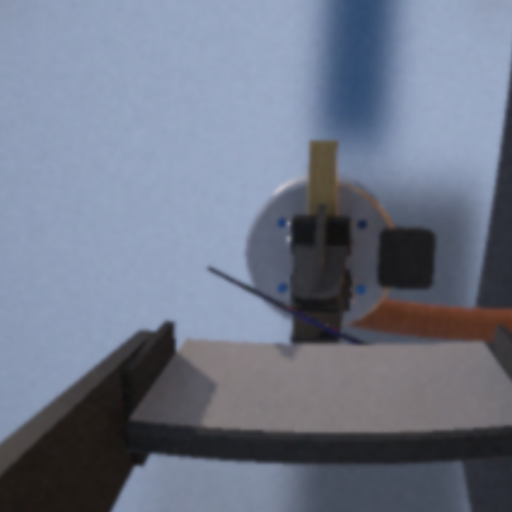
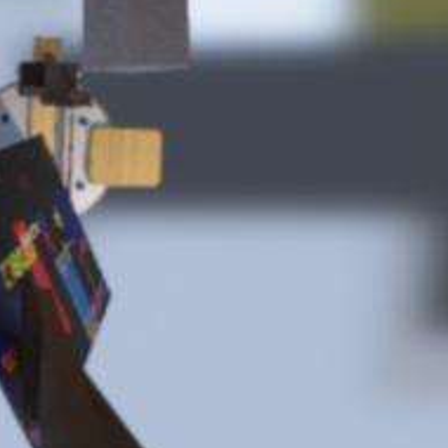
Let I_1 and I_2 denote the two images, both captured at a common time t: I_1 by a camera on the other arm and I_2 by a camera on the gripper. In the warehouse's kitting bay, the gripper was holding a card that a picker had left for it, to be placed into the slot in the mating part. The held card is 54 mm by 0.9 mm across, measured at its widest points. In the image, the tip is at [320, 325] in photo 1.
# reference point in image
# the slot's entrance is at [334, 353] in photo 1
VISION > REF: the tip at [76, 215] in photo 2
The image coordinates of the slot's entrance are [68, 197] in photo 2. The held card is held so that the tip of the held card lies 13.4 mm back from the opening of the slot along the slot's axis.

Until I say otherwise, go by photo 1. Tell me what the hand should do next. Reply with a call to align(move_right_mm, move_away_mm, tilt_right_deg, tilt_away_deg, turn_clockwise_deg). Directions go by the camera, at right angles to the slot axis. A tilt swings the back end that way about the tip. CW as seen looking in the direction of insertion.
align(3.0, 1.0, 1, -18, 26)

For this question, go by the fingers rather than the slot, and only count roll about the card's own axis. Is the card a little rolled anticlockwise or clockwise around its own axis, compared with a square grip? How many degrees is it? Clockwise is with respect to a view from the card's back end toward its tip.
anticlockwise, 26°
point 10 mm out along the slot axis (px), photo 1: [334, 336]
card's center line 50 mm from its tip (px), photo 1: [319, 323]
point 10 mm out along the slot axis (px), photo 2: [72, 203]
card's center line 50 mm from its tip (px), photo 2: [33, 269]
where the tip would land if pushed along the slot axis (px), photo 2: [71, 206]
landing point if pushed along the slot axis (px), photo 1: [318, 348]

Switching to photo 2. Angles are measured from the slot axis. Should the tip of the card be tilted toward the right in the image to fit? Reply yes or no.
no

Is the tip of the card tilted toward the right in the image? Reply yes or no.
yes
